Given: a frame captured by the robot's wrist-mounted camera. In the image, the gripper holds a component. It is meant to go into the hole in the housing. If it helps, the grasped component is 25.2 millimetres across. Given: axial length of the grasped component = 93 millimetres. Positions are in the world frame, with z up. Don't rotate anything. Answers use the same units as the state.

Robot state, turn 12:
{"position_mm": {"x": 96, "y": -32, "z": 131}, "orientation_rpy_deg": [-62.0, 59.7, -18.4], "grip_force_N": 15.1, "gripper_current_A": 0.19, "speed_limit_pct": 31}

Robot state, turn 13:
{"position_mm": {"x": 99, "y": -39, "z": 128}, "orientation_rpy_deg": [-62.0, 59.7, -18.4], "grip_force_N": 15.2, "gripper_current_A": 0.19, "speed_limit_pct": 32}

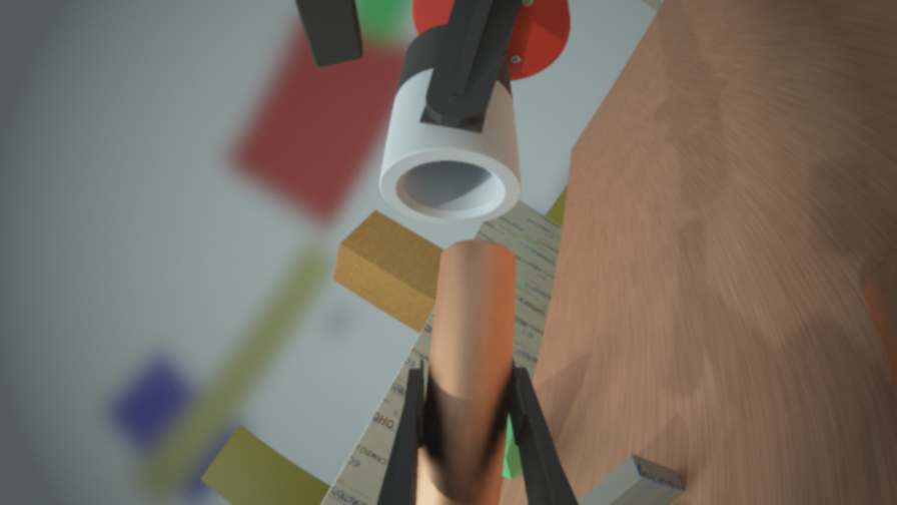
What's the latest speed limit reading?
32%
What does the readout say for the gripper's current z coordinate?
128 mm
